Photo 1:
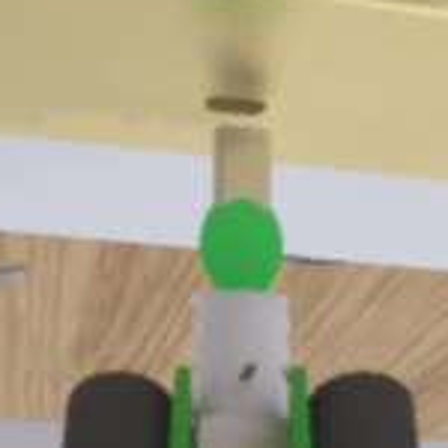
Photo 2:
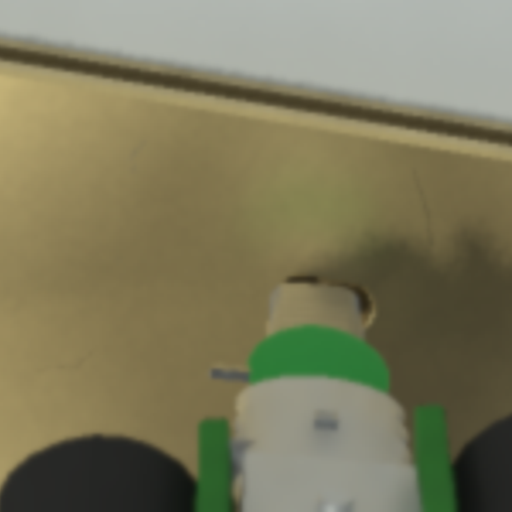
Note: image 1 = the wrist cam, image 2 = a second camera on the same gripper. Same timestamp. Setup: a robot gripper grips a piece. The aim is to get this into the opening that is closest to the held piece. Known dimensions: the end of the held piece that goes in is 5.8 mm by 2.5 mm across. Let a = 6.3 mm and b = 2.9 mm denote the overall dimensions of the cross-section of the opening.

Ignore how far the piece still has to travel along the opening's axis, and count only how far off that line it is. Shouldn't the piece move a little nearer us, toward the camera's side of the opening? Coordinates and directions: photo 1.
Yes

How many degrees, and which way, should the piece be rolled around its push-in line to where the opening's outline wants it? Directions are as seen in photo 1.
4° clockwise.

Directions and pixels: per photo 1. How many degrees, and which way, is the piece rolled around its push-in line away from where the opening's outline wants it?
4° counterclockwise.

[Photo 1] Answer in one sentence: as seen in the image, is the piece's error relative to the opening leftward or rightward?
Its error is rightward.

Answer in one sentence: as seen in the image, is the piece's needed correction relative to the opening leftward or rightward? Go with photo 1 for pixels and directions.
Its needed correction is leftward.

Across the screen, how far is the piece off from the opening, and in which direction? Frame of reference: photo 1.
0.7 mm to the right
